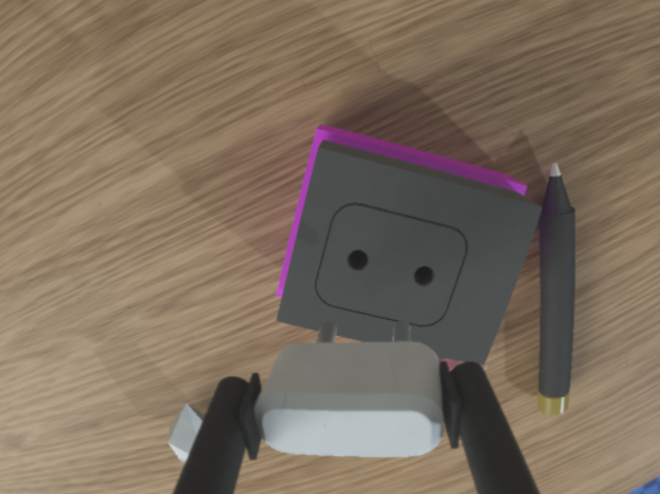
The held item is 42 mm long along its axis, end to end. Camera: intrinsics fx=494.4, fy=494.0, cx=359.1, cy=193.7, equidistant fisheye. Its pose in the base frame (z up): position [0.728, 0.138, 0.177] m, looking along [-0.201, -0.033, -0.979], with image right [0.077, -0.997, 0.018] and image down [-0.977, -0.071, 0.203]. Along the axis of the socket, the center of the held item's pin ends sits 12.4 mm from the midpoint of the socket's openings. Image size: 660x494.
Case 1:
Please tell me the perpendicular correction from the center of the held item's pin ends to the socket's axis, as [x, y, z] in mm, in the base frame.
[12.5, -6.6, 0.0]
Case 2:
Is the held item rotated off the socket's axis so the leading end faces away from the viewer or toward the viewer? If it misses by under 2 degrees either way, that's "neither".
neither
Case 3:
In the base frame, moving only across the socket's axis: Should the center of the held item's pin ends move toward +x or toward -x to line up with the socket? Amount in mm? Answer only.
+x, 12.5 mm
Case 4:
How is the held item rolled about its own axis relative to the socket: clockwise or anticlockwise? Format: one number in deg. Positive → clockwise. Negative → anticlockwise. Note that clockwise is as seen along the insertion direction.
-19
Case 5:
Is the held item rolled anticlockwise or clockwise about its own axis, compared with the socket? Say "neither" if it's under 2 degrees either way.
anticlockwise
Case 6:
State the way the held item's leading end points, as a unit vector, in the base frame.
[0.04, -0.11, -0.99]
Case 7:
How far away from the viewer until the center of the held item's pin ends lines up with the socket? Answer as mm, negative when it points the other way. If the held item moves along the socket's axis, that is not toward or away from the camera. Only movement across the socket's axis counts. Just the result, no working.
-10.8
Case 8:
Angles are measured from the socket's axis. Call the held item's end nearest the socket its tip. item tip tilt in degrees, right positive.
7
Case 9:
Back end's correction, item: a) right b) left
a
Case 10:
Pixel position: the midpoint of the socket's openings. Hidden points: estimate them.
[391, 268]
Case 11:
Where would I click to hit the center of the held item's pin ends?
[365, 327]
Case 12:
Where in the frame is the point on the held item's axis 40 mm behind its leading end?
[346, 427]
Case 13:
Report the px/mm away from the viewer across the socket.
3.4
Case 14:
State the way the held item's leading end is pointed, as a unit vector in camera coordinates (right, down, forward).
[0.10, -0.24, 0.97]
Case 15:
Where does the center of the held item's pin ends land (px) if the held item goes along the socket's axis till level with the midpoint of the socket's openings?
[364, 307]
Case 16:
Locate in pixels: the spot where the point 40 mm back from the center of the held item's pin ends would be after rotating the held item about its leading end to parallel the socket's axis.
[371, 422]
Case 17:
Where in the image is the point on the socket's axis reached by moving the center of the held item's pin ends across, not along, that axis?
[395, 285]
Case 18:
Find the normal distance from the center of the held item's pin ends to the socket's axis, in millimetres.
14.1 mm
